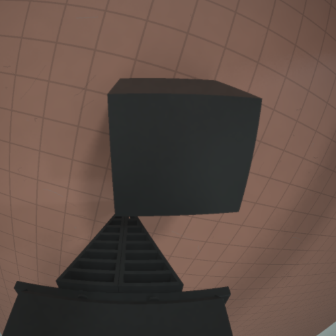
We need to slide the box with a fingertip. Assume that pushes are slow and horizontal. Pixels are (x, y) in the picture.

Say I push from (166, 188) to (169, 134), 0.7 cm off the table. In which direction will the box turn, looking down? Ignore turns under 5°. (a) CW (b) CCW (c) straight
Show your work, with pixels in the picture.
In the picture, it goes mostly up.
The center of mass is at (174, 136). Projected to the push's height, it's at (169, 123).
The push's line passes through the center of mass.
Pushing up, through the center of mass, slides it with almost no turn.
Answer: c
